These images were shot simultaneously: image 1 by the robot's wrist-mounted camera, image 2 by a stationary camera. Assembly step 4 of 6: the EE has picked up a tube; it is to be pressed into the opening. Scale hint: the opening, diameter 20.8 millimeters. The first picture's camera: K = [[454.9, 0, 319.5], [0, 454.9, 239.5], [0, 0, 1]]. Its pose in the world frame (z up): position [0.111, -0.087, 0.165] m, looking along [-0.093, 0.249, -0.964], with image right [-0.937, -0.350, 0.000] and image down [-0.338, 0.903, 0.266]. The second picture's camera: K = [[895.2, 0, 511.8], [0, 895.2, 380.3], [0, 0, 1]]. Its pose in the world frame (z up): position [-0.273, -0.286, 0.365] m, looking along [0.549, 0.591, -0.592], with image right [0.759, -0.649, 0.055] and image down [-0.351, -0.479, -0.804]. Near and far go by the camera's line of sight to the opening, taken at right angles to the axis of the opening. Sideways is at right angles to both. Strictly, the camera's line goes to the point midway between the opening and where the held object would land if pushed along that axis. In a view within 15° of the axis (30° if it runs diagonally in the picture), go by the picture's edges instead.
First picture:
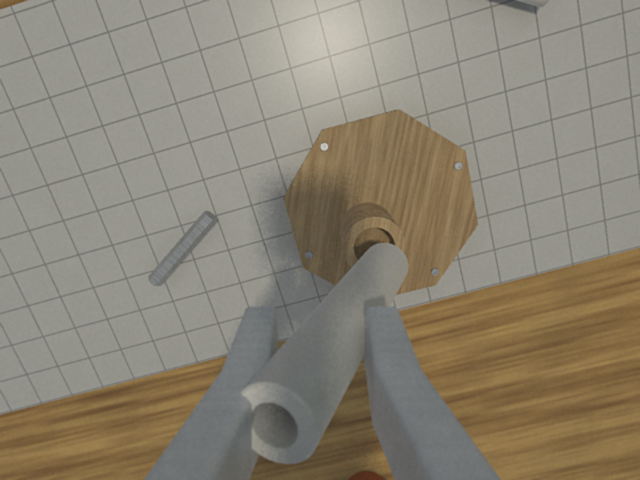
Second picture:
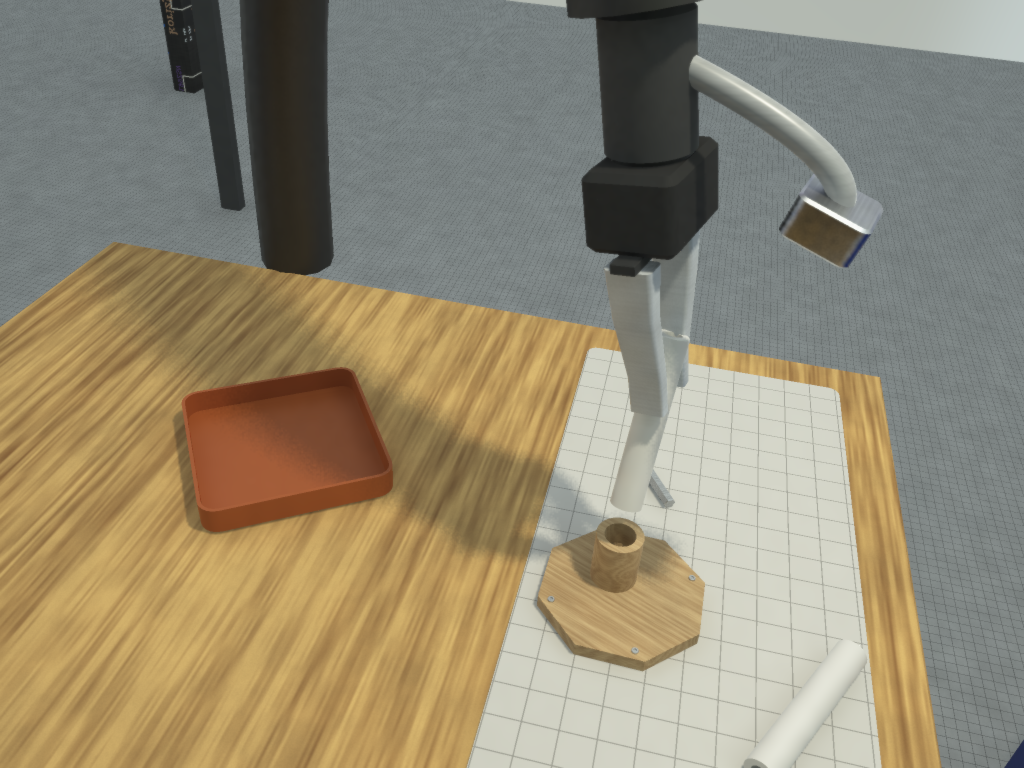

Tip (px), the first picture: (385, 264)
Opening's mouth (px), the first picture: (374, 247)
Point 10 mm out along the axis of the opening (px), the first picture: (376, 253)
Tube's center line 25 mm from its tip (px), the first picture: (371, 284)
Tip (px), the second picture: (625, 504)
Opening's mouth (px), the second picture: (620, 534)
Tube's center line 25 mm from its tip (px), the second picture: (635, 468)
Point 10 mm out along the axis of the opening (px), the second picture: (622, 523)
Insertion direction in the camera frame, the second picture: [-0.06, 0.80, 0.59]
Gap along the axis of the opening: 28.6 mm
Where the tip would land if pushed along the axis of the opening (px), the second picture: (620, 536)
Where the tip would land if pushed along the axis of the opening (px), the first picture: (377, 246)
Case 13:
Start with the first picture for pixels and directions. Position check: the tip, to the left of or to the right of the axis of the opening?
Right
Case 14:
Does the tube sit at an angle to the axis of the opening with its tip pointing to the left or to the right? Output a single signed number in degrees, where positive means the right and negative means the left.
19
